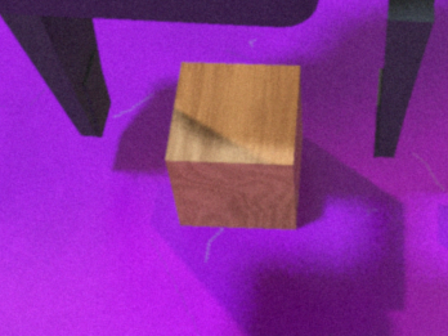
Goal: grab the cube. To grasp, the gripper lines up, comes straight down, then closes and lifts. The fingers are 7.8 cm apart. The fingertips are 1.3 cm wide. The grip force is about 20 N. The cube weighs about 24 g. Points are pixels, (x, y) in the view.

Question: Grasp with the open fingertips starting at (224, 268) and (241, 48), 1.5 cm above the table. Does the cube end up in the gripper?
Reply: Yes
